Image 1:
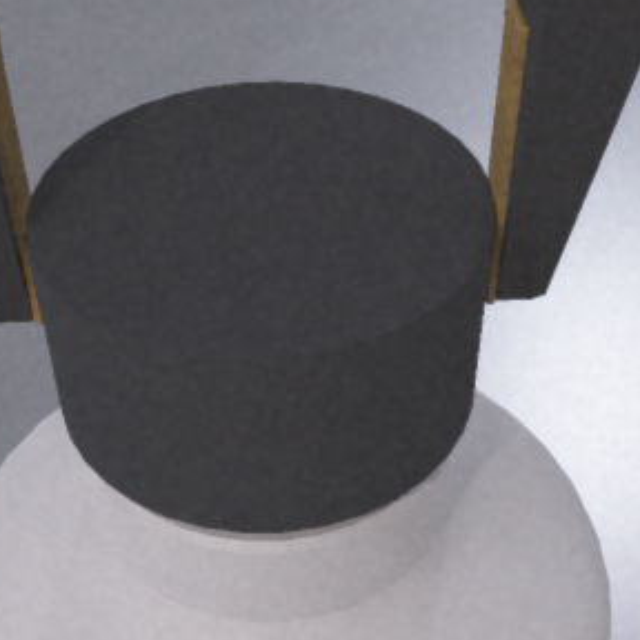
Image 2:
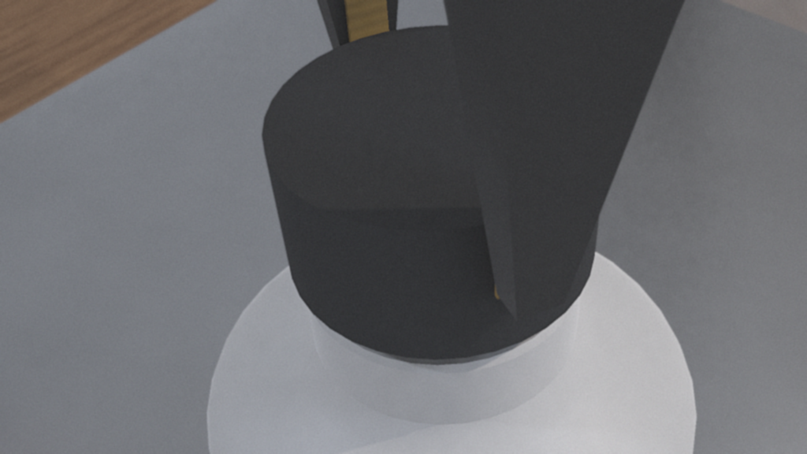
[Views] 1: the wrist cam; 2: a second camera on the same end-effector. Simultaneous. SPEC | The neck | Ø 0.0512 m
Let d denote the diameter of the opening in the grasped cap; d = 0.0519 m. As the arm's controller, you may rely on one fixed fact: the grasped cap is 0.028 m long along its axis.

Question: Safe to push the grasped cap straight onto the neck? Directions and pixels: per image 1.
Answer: Yes. It's lined up and straight, so guide it straight on.
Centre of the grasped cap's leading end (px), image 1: [265, 373]
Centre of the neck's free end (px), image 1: [266, 397]
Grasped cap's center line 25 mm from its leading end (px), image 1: [258, 220]
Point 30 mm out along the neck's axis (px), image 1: [258, 217]
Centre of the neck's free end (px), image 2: [440, 258]
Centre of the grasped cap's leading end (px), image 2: [440, 240]
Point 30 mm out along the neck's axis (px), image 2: [434, 125]
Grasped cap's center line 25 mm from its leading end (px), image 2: [434, 128]
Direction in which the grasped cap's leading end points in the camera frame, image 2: [0.07, 0.73, 0.68]
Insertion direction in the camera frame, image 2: [0.06, 0.73, 0.68]
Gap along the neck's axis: 4.5 mm
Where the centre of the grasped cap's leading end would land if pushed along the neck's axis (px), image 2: [441, 258]
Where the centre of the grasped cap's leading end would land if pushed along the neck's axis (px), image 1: [266, 397]
